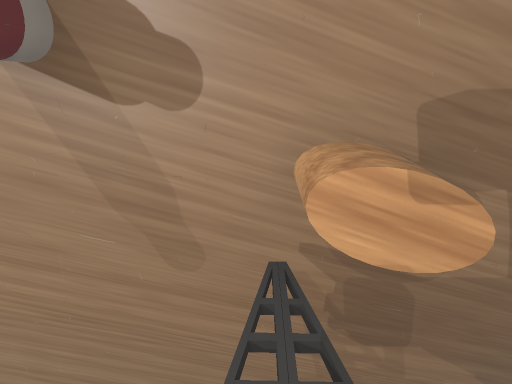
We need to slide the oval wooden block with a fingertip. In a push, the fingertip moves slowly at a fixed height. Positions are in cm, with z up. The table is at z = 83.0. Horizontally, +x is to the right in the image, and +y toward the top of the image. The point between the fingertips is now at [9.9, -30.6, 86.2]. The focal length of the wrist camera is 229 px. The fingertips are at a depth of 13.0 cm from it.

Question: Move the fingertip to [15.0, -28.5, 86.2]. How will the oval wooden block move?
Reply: It slides, and turns counterclockwise by about 15° (seen from above).
